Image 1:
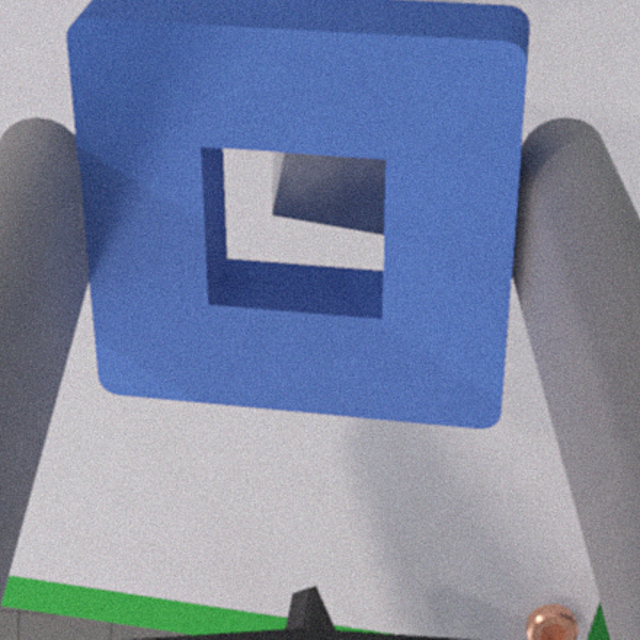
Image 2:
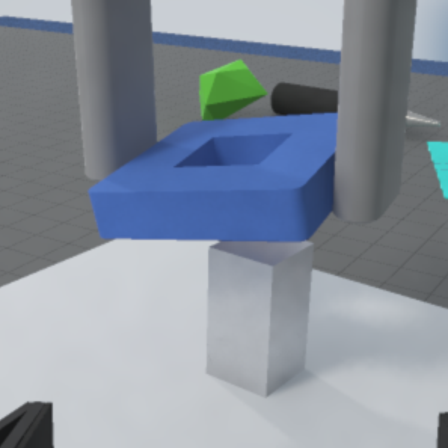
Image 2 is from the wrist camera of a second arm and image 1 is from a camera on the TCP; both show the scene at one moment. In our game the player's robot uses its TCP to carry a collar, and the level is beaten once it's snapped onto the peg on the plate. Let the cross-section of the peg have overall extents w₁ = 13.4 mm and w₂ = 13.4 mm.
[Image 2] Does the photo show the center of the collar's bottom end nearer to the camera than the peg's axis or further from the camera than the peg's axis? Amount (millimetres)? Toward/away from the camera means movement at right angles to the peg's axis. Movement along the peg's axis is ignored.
2.3 mm further

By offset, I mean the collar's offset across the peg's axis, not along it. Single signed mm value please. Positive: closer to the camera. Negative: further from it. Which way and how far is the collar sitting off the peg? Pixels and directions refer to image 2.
-2.3

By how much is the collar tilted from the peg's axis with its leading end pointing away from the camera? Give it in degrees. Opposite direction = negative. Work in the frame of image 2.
+1

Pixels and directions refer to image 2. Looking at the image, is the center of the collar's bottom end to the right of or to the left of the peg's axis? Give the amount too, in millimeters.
3.7 mm left

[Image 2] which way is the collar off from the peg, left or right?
left

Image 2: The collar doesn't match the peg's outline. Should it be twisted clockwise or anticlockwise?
clockwise

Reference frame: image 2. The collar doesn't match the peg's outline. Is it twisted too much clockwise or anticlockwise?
anticlockwise

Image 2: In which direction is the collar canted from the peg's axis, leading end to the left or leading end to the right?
right

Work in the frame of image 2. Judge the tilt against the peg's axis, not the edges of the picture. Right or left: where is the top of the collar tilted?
left

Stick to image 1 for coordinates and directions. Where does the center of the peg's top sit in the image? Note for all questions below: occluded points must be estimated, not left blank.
[351, 165]

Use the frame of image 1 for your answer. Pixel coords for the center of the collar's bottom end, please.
[309, 190]

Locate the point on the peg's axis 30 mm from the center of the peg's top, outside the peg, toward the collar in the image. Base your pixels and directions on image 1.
[368, 302]

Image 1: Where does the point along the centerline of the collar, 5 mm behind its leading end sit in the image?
[300, 216]

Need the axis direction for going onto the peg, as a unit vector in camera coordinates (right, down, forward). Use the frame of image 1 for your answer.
[-0.01, -0.41, 0.91]

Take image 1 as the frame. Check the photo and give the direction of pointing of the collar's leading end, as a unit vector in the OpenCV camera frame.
[0.17, -0.49, 0.86]

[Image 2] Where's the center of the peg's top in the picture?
[261, 245]

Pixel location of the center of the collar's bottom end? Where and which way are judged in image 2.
[242, 195]

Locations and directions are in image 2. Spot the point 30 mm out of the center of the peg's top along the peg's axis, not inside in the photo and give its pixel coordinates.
[269, 73]

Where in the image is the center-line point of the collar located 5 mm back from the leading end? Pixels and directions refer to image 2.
[237, 169]

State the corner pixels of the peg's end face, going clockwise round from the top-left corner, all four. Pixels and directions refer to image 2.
[208, 246], [251, 226], [313, 243], [272, 266]

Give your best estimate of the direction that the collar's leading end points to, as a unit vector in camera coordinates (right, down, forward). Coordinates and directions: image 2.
[0.19, 0.90, 0.40]

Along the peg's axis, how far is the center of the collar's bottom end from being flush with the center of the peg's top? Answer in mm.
8.2 mm

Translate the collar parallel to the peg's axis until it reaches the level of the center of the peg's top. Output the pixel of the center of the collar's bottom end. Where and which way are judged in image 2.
[241, 239]

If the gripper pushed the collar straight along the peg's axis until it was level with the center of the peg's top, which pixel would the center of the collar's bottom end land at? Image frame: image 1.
[307, 158]

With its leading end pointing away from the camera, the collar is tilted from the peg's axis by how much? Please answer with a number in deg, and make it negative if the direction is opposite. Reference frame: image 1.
-5

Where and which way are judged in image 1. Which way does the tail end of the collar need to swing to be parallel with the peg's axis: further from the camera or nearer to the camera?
nearer
